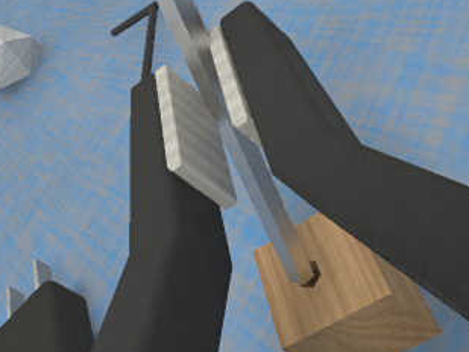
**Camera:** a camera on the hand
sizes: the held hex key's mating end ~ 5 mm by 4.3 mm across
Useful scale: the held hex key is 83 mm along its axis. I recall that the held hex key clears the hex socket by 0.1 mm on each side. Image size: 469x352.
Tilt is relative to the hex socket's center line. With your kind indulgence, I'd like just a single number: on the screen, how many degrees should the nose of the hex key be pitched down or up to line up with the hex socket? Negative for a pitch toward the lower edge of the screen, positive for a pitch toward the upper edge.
+20°
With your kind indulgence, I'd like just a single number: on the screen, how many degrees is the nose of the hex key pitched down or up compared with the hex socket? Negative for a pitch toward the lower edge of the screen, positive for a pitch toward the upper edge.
-20°
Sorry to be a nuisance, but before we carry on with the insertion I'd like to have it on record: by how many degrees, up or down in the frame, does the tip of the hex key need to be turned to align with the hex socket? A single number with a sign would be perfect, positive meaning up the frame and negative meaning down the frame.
+20°
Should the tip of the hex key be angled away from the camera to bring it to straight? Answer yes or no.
no
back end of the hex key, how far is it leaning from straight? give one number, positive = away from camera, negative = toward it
-8°
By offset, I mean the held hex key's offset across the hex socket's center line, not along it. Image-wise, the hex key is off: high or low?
Low
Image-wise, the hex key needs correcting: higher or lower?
Higher
